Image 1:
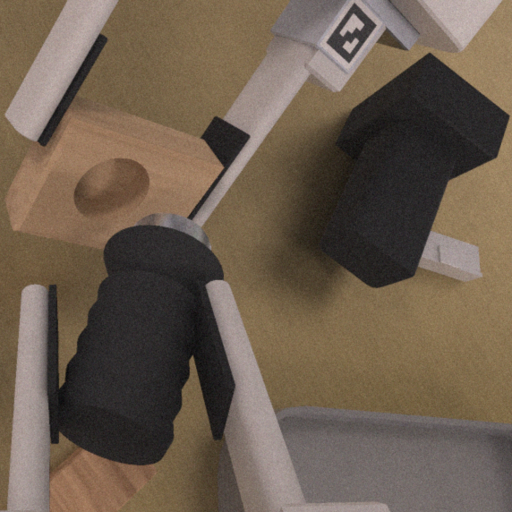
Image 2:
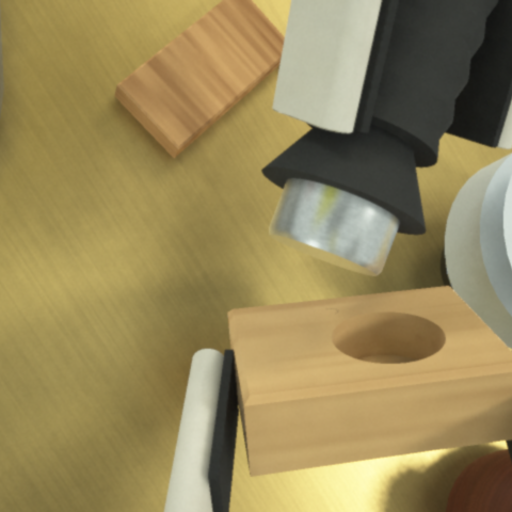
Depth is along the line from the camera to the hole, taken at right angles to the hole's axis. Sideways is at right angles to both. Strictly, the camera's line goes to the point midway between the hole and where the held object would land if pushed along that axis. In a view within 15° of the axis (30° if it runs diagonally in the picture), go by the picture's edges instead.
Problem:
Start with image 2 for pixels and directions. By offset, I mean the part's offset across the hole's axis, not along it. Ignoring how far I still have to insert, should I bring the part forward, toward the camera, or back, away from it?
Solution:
I should bring it back.

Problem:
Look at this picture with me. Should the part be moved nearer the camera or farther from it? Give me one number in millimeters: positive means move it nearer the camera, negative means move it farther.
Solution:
-3.4 mm

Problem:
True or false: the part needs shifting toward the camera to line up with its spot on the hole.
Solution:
False

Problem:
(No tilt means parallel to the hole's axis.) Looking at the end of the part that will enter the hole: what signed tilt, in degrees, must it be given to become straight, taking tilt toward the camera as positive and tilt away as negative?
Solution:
-26.9°

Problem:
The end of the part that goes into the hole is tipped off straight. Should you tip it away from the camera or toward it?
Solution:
away

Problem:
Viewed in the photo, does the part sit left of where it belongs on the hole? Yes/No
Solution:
Yes

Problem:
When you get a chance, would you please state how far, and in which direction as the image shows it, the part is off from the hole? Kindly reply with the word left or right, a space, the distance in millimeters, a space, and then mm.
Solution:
left 12.2 mm

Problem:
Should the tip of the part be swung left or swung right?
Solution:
It should be swung right.

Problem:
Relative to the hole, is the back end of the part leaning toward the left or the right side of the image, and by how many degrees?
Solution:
Toward the right side, 21.2 degrees
